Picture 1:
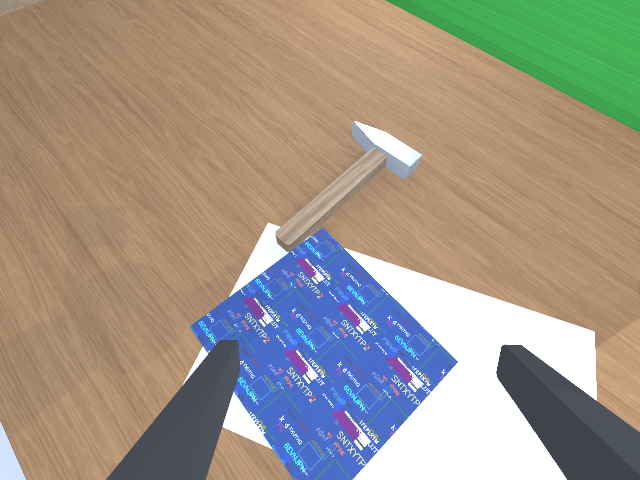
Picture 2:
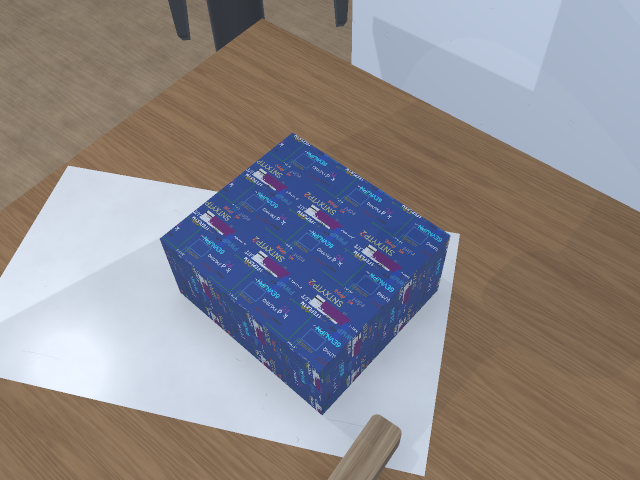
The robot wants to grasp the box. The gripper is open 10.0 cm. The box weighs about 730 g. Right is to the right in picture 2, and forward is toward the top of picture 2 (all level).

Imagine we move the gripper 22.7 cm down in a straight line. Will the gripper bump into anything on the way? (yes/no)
yes
